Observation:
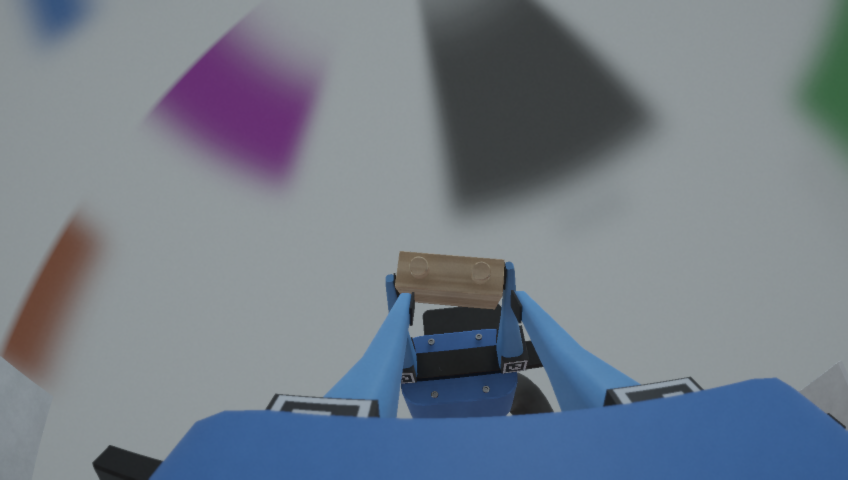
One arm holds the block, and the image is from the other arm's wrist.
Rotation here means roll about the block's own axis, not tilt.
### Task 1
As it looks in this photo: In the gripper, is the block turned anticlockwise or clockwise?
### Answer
Clockwise
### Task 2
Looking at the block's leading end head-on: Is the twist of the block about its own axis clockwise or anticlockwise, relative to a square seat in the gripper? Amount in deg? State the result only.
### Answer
11.2° clockwise
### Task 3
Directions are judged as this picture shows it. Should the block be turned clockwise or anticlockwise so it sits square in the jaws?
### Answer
Anticlockwise
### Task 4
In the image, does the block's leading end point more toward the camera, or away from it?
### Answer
Toward
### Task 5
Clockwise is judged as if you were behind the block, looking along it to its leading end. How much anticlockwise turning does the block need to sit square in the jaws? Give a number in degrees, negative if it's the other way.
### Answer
-11.2
